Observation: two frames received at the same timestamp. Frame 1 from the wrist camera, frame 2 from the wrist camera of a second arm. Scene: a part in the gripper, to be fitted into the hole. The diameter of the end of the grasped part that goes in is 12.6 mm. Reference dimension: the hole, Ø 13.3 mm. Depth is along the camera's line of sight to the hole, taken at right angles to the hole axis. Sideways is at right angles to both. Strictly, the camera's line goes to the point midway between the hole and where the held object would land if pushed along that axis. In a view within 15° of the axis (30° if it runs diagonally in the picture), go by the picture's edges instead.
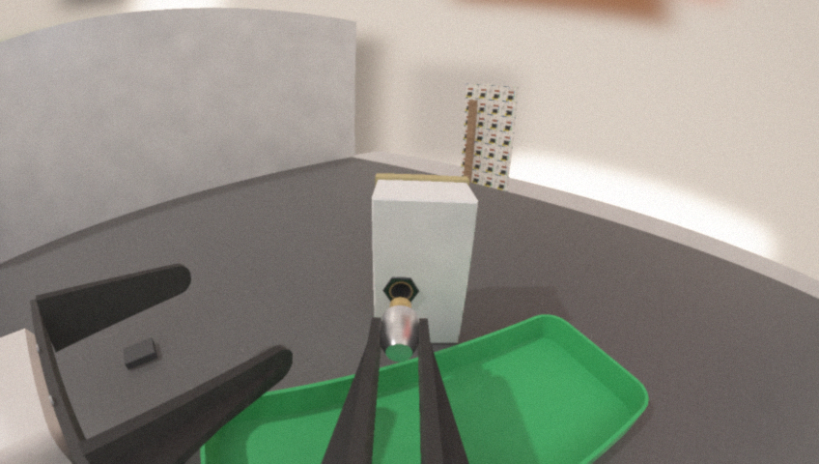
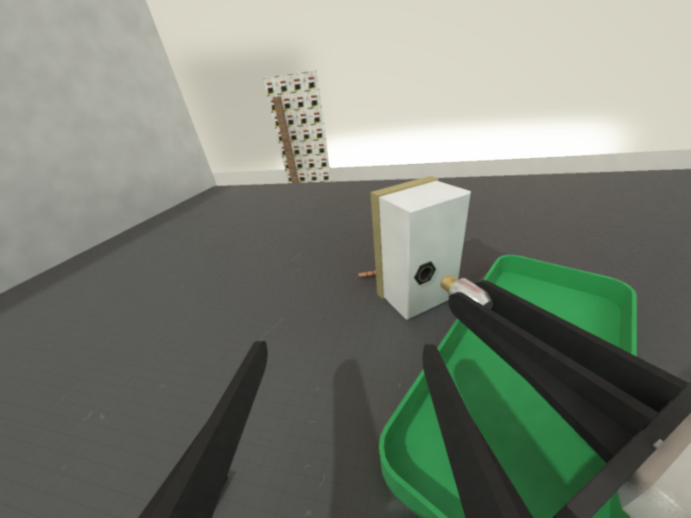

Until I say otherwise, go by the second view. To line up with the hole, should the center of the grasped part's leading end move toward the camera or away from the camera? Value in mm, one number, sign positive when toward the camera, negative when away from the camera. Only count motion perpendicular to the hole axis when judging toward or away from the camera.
-5
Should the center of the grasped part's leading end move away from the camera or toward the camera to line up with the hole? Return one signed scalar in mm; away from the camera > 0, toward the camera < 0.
+5
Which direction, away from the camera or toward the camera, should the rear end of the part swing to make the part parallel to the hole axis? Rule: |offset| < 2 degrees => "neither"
neither
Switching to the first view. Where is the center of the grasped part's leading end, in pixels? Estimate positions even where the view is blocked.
[400, 304]
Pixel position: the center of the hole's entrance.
[401, 291]
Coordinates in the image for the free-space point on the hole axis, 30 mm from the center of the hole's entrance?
[400, 321]
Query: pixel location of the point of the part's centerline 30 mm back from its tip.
[399, 340]
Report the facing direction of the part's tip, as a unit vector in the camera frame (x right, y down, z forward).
[0.00, -0.41, 0.91]
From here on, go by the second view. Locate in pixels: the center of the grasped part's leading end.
[445, 280]
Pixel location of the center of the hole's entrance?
[425, 273]
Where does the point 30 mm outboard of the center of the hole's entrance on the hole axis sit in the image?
[450, 291]
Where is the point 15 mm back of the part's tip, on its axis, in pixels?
[459, 290]
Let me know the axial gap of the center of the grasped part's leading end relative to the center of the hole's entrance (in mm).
23 mm
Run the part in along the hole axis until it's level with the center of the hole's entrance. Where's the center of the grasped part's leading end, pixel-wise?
[426, 267]
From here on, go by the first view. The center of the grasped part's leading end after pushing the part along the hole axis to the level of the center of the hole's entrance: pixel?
[401, 283]
